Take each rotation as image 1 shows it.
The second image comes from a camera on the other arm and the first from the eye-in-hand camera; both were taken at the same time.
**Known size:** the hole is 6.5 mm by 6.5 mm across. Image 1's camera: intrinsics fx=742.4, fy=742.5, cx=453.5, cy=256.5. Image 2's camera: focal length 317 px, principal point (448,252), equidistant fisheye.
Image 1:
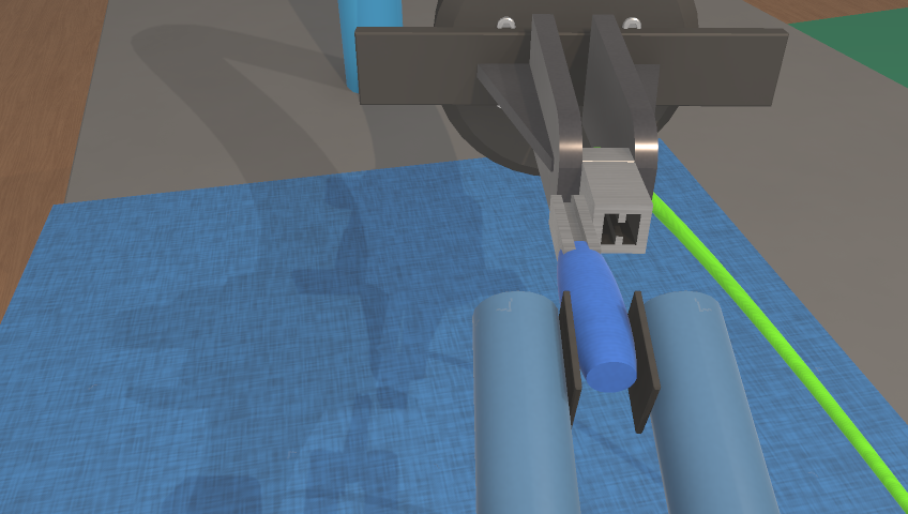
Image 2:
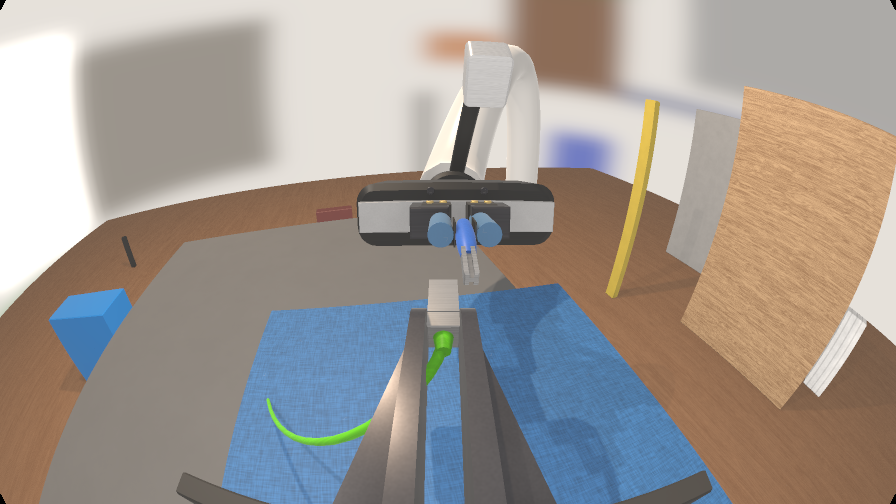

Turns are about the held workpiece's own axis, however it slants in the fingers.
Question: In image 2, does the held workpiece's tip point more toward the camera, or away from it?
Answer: Toward

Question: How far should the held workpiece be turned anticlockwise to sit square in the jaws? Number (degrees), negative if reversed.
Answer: 0.0

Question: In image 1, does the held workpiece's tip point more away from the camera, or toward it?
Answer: Away
